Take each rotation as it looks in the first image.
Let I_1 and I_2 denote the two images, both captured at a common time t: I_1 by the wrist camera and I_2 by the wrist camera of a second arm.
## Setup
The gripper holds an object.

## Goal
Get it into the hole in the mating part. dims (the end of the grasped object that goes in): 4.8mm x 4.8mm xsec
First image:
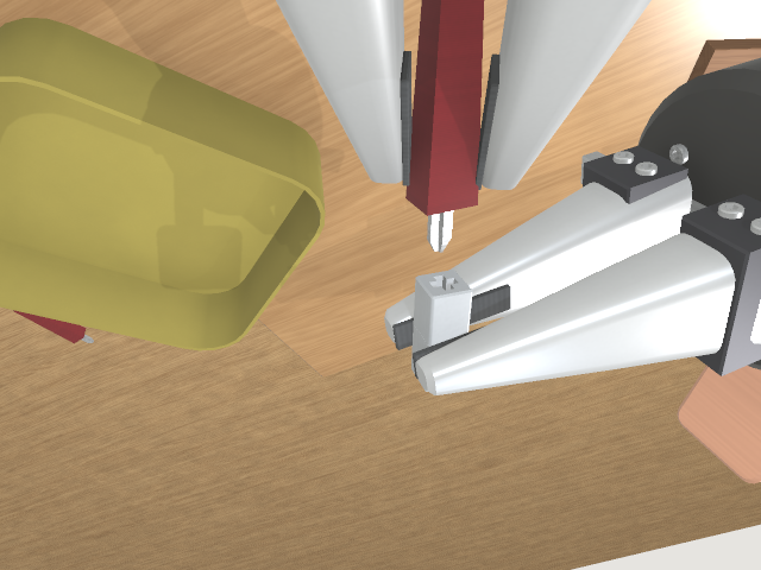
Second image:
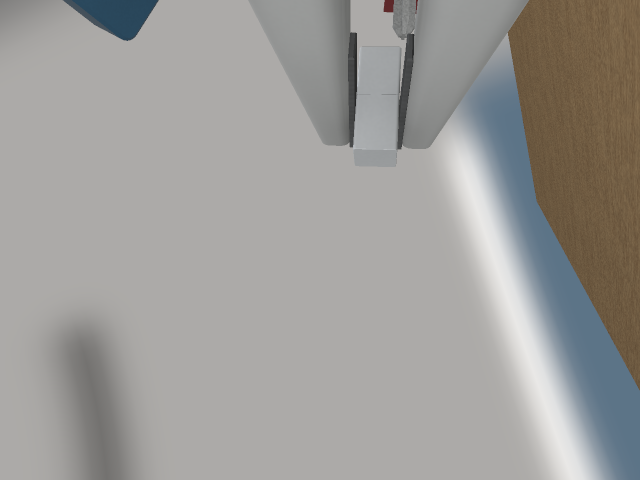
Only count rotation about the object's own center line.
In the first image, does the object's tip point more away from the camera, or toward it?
Away
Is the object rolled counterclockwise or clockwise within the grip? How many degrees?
31.4 degrees counterclockwise
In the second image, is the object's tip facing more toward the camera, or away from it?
Toward
